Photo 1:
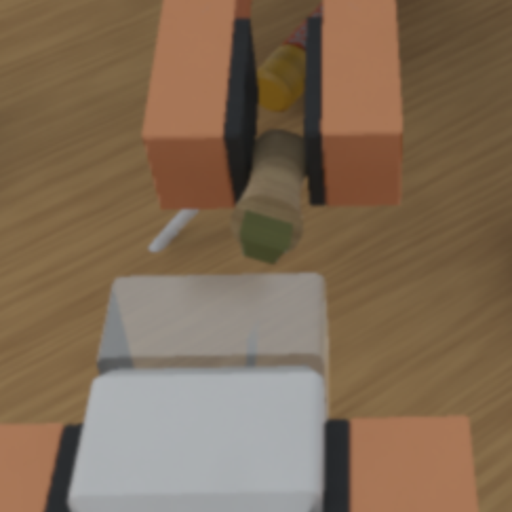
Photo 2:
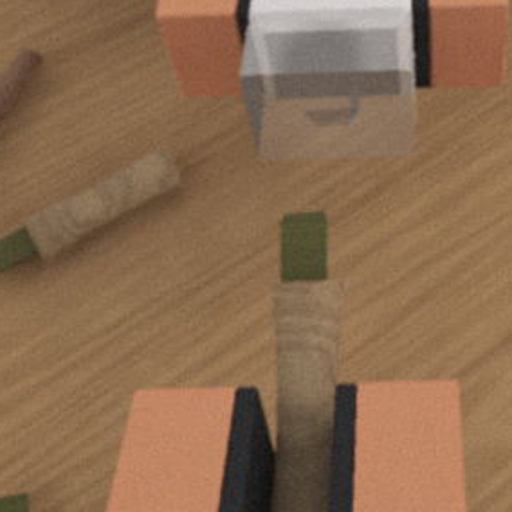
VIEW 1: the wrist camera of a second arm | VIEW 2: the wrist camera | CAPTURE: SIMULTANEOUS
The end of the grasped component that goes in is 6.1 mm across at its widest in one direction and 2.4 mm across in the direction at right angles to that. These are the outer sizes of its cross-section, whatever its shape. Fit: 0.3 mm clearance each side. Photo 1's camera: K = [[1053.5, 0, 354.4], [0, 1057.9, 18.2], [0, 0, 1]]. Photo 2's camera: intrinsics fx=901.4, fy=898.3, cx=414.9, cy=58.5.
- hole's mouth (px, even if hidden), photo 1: [225, 327]
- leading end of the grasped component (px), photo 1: [260, 252]
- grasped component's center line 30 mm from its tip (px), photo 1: [279, 166]
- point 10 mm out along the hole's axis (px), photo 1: [233, 250]
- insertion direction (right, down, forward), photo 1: [0.01, 0.62, -0.78]
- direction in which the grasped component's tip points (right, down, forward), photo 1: [0.00, 0.19, -0.98]
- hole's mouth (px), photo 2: [331, 117]
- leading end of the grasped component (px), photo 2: [308, 213]
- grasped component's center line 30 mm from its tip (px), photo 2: [307, 484]
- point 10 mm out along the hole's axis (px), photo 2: [328, 182]
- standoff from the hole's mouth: 12.2 mm
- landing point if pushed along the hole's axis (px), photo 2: [313, 133]
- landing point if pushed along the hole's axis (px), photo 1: [253, 345]
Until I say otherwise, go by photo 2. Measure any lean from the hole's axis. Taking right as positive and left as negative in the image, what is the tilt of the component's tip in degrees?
-4°
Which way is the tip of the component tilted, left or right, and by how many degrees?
Left, 4 degrees
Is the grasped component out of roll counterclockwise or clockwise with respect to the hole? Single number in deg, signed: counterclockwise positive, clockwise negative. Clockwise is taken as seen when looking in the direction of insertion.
19
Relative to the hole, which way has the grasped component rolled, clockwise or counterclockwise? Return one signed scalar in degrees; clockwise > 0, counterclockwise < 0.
-19
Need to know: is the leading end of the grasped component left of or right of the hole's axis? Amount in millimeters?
left, 2.2 mm
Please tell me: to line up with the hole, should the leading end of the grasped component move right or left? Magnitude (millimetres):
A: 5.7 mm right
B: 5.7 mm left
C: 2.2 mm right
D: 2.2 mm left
C
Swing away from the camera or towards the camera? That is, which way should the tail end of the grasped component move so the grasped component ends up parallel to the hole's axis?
towards
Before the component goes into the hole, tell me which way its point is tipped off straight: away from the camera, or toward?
Toward
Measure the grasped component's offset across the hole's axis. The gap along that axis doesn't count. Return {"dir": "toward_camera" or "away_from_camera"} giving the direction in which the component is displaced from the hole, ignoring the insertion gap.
{"dir": "away_from_camera"}
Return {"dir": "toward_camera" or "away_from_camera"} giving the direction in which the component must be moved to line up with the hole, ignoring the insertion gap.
{"dir": "toward_camera"}
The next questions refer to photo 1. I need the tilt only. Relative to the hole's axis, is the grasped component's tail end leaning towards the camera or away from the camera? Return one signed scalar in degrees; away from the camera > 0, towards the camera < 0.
27
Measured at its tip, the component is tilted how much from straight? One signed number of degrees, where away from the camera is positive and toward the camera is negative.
-27°
